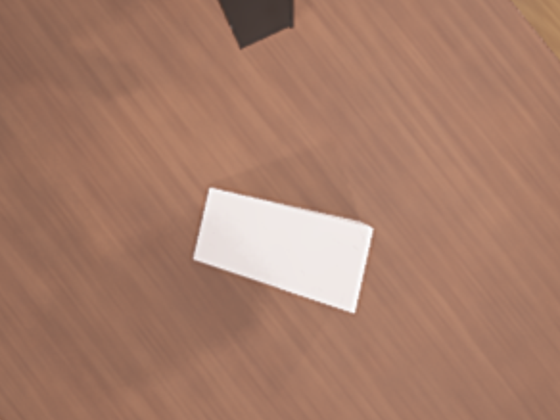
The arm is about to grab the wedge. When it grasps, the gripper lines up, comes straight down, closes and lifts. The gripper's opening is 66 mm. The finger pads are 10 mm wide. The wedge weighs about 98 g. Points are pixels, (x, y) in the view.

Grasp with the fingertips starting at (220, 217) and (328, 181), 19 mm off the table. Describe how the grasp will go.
It slips out of the fingers as they lift.
